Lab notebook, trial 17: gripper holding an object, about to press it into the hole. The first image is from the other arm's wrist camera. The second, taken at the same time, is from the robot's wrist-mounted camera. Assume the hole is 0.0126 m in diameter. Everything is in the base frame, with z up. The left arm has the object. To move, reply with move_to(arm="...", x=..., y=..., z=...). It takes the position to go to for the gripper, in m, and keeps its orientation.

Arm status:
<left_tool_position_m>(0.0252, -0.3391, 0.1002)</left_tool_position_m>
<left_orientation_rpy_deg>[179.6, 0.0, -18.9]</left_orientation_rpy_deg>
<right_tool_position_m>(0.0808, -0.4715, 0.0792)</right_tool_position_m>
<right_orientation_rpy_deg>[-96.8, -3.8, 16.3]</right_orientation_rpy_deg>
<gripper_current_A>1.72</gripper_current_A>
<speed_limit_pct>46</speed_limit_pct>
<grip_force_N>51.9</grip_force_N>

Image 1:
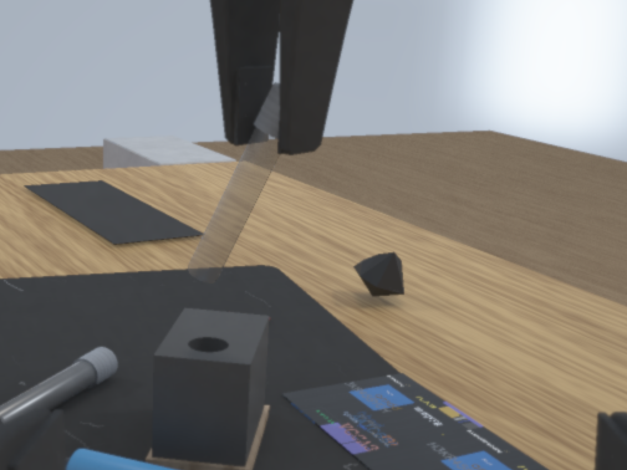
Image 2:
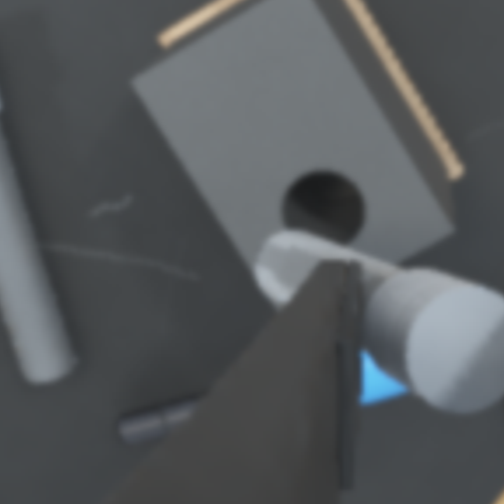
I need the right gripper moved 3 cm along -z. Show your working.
Now at (0.0808, -0.4715, 0.0792)
Move by (0.0000, 0.0000, -0.0300)
x: 0.0808 + 0.0000 = 0.0808
y: -0.4715 + 0.0000 = -0.4715
z: 0.0792 - 0.0300 = 0.0492
Answer: move_to(arm="right", x=0.0808, y=-0.4715, z=0.0492)
